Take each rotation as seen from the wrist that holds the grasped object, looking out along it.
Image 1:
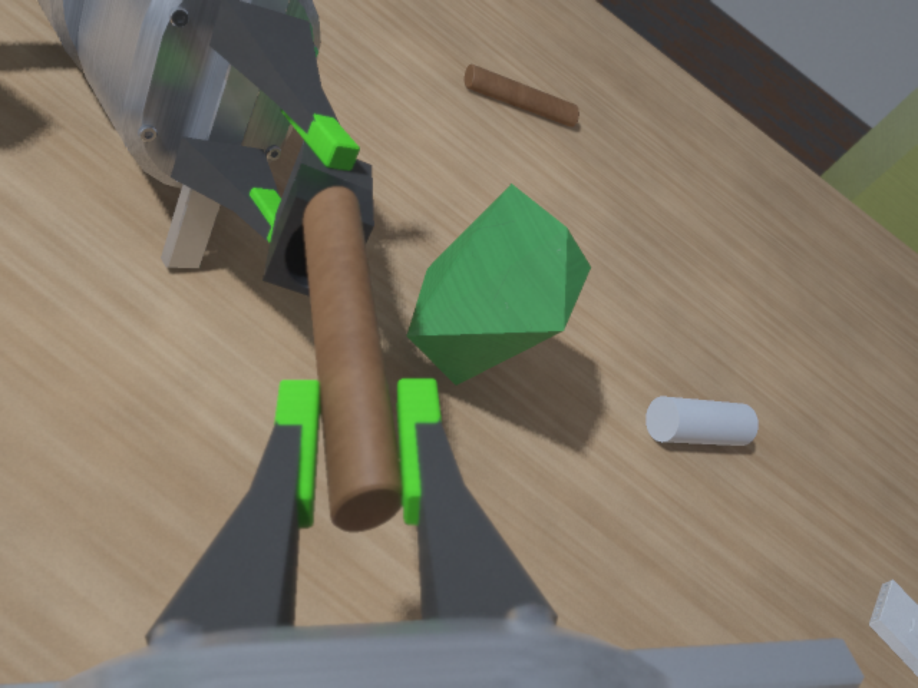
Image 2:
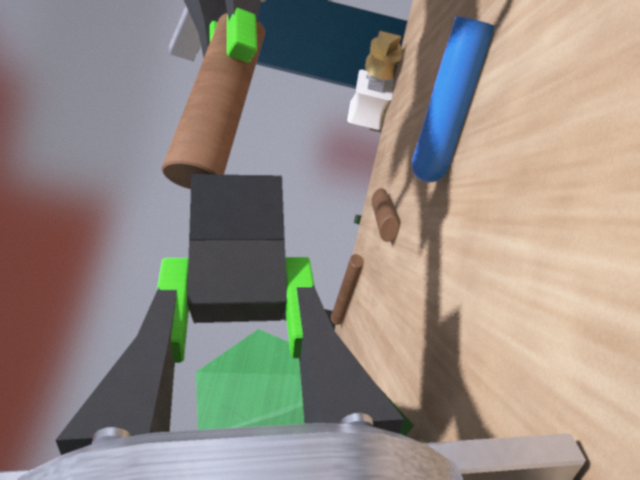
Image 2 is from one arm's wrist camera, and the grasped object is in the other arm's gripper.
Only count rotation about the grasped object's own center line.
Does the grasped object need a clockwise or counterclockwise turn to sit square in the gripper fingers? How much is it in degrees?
Counterclockwise, 18.8°
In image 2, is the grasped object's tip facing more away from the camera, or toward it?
Toward
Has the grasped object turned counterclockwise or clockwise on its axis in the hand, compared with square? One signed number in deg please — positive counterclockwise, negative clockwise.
-18.8
